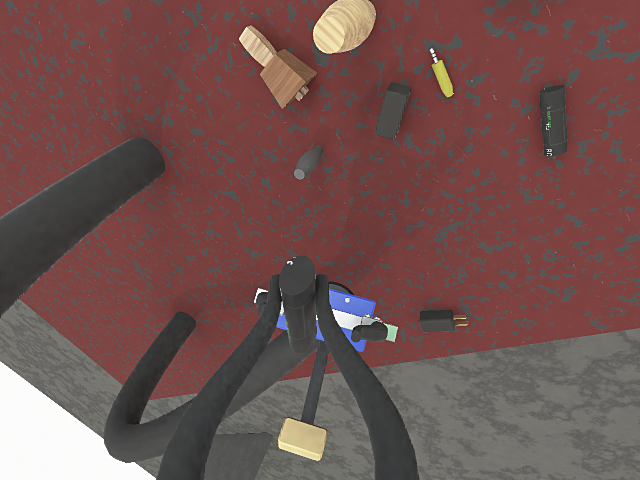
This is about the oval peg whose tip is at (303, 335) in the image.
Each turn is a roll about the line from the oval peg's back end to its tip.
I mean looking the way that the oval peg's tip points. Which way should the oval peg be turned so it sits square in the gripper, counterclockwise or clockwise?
Counterclockwise
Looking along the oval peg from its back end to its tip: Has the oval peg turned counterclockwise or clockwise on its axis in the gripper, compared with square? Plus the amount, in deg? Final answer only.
20° clockwise
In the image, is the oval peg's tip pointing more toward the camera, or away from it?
Away
